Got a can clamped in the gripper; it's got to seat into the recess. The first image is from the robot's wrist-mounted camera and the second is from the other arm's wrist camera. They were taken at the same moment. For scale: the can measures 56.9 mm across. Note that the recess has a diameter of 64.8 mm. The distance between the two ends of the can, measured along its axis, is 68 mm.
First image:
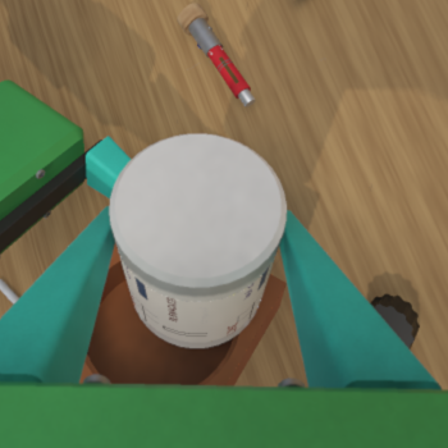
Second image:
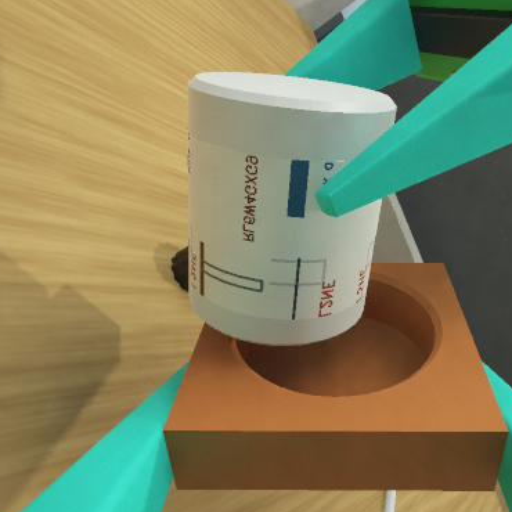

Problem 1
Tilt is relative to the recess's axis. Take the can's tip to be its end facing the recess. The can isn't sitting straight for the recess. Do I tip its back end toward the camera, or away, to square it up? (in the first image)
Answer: Away

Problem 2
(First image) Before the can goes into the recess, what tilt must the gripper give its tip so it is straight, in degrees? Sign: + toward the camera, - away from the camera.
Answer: +8°

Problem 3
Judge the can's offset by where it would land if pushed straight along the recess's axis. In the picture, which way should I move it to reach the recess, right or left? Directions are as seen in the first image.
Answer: left

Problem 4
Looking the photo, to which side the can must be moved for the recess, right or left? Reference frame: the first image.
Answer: Left

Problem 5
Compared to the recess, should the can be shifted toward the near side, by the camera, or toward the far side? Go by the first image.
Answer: Toward the near side, 11.3 mm.

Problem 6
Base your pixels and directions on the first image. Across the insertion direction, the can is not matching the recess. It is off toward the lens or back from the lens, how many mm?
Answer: Back from the lens, 11.3 mm.

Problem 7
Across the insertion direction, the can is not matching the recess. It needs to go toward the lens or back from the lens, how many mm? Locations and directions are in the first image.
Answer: Toward the lens, 11.3 mm.
